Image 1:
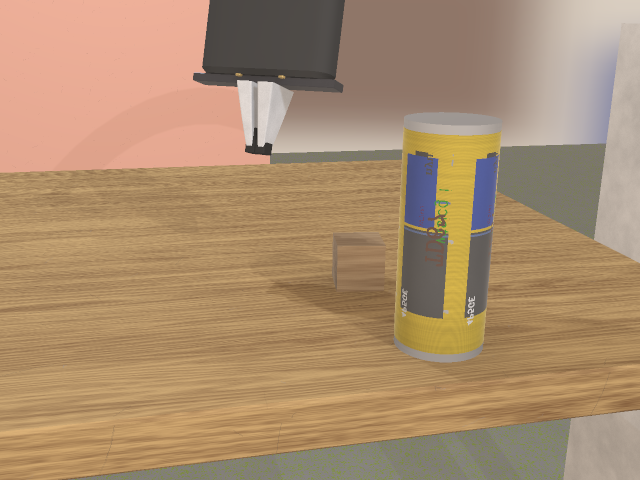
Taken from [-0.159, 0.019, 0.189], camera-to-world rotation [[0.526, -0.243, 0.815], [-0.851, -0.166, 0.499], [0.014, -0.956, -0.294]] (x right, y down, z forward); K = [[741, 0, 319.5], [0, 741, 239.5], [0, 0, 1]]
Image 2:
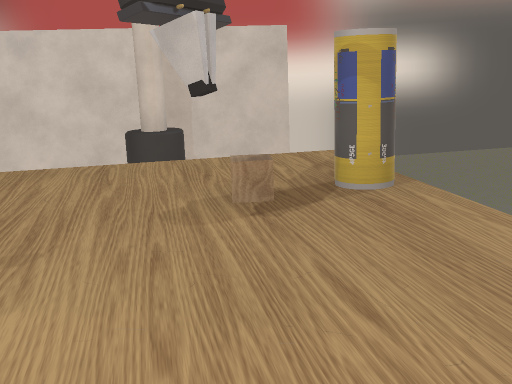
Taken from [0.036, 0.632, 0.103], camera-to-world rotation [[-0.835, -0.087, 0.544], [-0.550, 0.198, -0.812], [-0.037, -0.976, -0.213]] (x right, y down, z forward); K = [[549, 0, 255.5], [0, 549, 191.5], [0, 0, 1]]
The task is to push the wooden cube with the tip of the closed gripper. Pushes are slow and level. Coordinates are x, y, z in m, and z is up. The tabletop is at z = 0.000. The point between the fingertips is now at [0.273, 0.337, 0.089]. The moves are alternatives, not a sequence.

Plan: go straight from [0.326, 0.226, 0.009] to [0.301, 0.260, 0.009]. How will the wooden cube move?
It slides, and turns counterclockwise by about 35° (seen from above).

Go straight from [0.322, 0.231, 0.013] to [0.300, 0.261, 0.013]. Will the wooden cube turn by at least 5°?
Yes

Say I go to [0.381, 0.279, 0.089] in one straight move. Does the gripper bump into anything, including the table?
No.

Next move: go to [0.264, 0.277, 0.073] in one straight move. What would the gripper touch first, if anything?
Nothing

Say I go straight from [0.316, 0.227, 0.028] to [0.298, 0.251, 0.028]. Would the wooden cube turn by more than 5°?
No

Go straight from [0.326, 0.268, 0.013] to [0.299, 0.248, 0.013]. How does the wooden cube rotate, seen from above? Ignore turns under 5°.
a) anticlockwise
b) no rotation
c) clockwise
c

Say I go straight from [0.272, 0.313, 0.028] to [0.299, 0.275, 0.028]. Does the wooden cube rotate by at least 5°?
Yes.

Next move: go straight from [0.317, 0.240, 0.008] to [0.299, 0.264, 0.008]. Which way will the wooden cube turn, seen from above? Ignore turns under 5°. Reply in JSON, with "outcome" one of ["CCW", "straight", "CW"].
{"outcome": "CCW"}

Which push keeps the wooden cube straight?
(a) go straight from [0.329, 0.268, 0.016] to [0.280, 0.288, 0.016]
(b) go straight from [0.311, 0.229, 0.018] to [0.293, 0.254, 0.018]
(b)

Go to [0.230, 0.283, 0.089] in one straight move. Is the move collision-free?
Yes

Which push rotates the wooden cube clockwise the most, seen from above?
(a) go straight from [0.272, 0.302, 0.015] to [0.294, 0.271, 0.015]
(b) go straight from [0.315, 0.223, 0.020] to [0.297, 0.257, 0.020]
(a)
